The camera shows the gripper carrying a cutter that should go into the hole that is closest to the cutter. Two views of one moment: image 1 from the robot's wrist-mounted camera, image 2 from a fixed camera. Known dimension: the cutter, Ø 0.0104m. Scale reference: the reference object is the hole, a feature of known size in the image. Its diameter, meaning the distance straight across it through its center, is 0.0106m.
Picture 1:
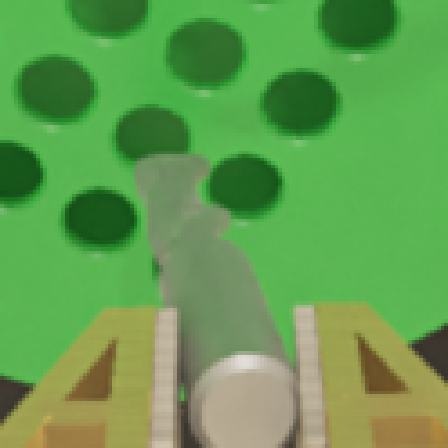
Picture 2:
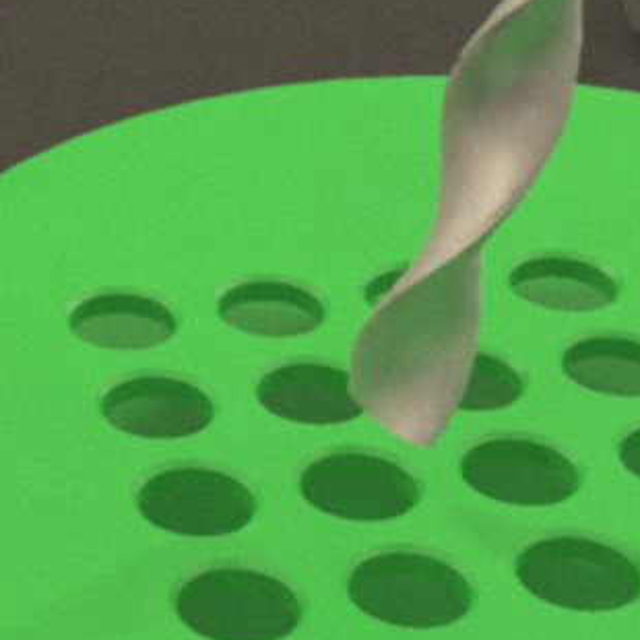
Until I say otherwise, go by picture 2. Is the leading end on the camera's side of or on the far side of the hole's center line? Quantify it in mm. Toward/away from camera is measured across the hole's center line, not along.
Camera's side, 2 mm
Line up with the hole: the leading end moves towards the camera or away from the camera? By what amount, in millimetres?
Away, 2 mm
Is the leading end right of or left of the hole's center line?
Right
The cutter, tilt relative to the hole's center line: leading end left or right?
Left
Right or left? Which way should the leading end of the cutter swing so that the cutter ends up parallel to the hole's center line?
Right
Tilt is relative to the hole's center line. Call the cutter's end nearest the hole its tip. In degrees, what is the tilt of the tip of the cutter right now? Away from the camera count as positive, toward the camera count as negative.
-6°
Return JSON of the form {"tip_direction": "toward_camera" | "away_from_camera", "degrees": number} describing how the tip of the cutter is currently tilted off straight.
{"tip_direction": "toward_camera", "degrees": 6}
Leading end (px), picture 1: (171, 170)
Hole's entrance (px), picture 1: (152, 142)
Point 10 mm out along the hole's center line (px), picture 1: (149, 174)
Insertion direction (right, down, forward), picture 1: [-0.04, -0.45, 0.89]
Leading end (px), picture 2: (391, 415)
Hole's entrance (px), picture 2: (359, 482)
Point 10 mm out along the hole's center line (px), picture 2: (367, 390)
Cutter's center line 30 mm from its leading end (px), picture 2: (500, 117)
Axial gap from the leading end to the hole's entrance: 9 mm
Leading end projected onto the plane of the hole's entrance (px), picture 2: (383, 496)
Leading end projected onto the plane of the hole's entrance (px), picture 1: (172, 141)
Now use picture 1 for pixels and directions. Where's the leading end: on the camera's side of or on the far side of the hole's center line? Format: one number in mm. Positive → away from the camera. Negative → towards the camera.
0
